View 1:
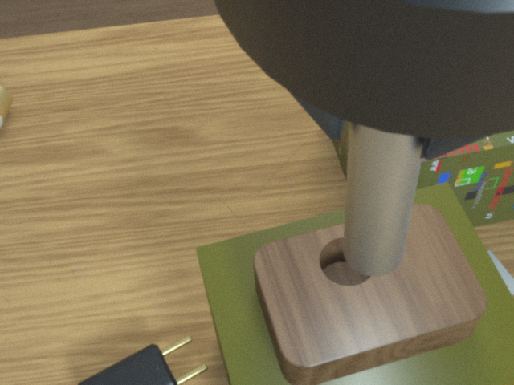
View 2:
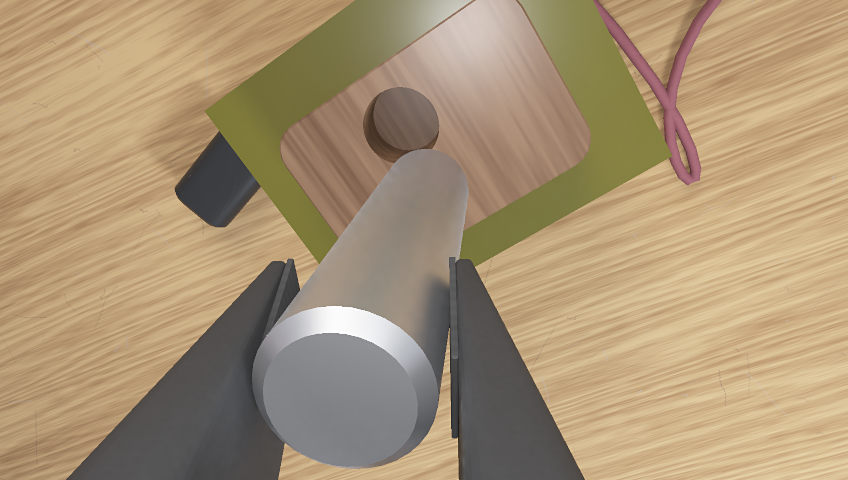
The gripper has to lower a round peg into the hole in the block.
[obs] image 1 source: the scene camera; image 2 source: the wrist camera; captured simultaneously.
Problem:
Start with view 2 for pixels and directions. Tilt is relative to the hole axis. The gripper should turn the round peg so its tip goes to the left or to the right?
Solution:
So the tip goes to the left.
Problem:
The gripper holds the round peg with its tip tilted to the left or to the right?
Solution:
The tip is tilted to the right.
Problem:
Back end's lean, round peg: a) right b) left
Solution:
b
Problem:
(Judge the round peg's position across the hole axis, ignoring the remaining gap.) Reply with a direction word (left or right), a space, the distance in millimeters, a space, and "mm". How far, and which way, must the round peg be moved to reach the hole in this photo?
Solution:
left 9.5 mm
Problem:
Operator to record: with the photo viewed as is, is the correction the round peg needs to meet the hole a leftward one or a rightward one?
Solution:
Leftward
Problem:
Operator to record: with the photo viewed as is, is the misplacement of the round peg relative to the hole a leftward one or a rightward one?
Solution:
Rightward
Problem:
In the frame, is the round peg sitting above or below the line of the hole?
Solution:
Below
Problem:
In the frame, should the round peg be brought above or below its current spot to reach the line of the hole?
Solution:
Above
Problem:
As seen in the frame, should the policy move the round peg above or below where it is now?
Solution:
Above
